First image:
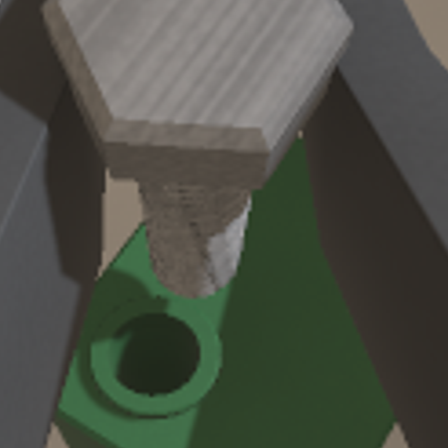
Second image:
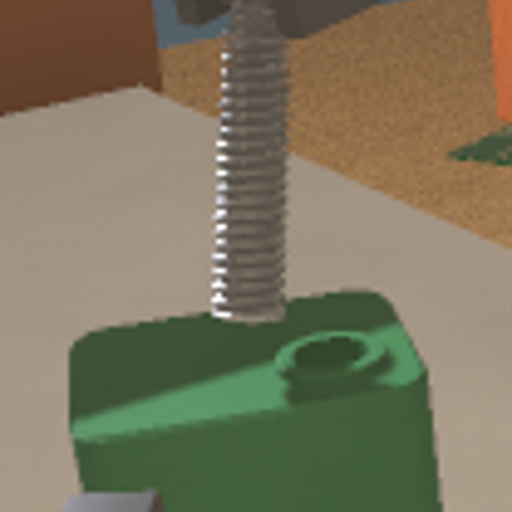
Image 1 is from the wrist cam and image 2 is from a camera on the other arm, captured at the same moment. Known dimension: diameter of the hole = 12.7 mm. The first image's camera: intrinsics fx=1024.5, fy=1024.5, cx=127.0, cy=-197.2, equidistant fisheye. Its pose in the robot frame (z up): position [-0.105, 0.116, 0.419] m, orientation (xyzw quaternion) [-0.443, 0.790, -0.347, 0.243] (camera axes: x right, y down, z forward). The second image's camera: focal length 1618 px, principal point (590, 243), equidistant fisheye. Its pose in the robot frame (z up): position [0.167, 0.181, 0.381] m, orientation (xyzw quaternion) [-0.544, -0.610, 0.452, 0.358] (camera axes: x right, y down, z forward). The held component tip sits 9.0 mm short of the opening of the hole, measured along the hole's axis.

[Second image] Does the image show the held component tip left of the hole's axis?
yes

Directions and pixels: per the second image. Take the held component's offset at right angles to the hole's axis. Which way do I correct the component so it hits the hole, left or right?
right

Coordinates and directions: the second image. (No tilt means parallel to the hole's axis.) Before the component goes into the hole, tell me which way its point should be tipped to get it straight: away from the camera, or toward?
Away

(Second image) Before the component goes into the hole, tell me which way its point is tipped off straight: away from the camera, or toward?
Toward

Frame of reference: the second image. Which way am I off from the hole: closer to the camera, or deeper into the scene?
Closer to the camera.

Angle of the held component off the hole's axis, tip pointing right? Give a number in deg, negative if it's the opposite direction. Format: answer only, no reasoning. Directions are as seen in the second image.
-9

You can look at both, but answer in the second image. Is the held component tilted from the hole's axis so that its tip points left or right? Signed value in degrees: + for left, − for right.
9
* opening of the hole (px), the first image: (154, 353)
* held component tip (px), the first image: (194, 257)
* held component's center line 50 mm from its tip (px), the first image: (195, 140)
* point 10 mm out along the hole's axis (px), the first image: (149, 329)
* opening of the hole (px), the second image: (330, 352)
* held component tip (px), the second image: (248, 315)
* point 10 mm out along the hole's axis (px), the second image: (323, 295)
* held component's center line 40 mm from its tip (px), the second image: (256, 63)
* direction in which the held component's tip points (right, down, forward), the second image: [-0.06, 0.98, 0.16]
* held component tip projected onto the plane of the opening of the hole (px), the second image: (256, 367)
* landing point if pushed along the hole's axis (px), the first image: (195, 282)

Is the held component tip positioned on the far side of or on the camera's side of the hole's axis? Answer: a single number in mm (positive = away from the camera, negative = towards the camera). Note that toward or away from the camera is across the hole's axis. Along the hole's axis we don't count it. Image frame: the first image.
10.3

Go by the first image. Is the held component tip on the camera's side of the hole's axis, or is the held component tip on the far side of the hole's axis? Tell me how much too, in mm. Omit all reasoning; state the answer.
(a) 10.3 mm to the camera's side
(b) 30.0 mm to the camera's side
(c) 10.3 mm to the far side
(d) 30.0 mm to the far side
c
